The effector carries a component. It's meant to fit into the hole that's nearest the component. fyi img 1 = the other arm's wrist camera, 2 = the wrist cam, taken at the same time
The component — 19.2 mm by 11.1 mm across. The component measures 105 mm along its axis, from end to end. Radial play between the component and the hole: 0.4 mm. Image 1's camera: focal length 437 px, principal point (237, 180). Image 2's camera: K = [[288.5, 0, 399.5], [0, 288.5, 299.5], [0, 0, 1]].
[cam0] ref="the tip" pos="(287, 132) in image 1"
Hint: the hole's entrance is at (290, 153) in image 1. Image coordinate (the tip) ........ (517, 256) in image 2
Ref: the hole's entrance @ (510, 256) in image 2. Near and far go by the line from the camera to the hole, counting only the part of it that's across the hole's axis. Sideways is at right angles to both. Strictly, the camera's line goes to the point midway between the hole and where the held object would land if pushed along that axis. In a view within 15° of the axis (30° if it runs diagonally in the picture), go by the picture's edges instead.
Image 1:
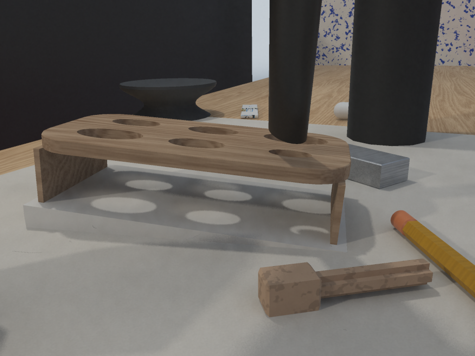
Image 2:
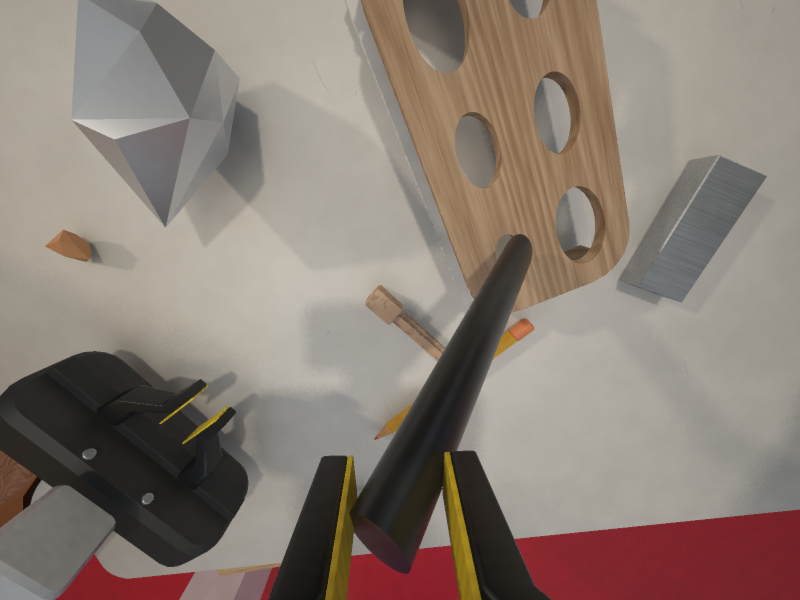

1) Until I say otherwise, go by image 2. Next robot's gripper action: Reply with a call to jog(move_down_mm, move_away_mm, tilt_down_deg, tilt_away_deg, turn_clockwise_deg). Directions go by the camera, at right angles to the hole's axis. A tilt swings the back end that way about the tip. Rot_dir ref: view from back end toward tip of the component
jog(1.2, 1.8, -26, 22, -23)
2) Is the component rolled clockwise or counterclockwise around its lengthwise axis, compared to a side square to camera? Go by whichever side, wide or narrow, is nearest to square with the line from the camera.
Counterclockwise
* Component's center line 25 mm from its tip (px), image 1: (289, 90)
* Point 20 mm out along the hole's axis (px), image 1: (294, 110)
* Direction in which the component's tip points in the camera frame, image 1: [0.05, 0.61, 0.79]
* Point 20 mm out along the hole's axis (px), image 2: (530, 267)
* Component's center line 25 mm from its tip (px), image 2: (502, 286)
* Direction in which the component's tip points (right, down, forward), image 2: [0.49, -0.52, 0.70]
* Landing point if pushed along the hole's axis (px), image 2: (508, 251)
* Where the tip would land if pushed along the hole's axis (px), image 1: (285, 152)
